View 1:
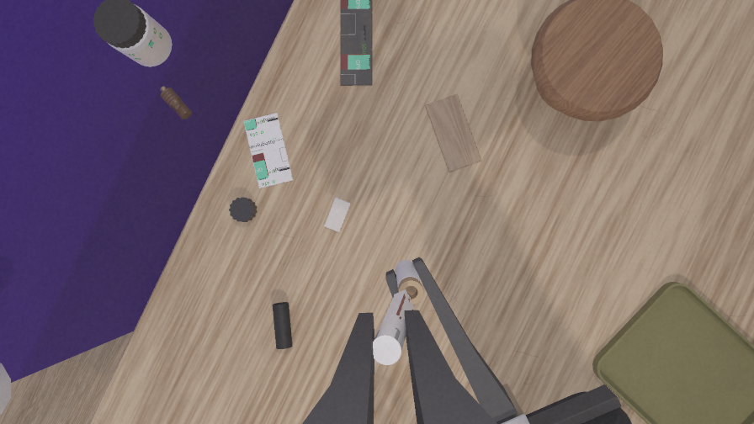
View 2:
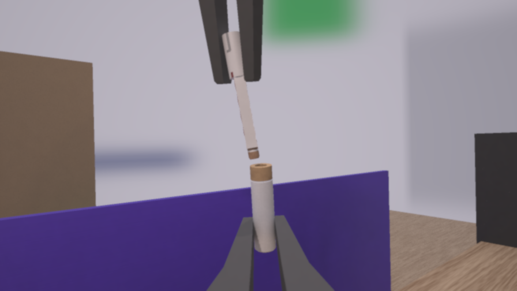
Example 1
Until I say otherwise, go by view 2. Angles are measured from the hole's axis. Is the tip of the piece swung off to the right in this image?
Yes.
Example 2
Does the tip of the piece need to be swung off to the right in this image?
No.
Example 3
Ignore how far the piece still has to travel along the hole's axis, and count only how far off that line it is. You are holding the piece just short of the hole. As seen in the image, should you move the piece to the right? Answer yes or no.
Yes
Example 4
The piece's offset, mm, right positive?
-3 mm
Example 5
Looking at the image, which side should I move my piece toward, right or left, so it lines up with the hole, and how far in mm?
Right, 3 mm
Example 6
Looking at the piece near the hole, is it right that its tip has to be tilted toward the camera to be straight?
No
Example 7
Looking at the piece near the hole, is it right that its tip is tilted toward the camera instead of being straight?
Yes
